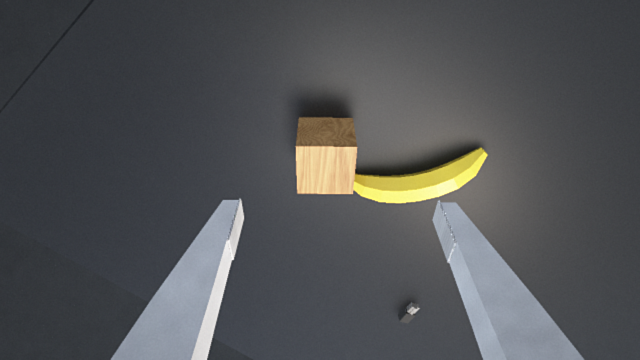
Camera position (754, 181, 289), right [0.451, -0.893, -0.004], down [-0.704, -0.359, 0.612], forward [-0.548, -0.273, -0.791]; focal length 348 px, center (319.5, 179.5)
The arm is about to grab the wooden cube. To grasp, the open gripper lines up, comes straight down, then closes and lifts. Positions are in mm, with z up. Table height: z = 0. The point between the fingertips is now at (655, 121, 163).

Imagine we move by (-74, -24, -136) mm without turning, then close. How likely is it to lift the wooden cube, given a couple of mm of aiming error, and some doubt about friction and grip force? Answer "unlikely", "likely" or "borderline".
likely

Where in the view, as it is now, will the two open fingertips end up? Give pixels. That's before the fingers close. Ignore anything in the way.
(267, 170) and (368, 171)

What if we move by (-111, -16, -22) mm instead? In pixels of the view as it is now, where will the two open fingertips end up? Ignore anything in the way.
(219, 296) and (349, 297)

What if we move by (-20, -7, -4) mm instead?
(244, 232) and (420, 234)

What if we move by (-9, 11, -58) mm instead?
(237, 149) and (388, 151)

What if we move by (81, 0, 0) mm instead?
(317, 59) and (578, 63)

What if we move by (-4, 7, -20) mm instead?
(234, 183) and (410, 185)

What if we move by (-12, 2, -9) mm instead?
(234, 210) and (412, 212)

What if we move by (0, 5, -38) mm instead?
(245, 160) and (410, 162)

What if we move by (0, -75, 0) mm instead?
(373, 254) and (545, 256)
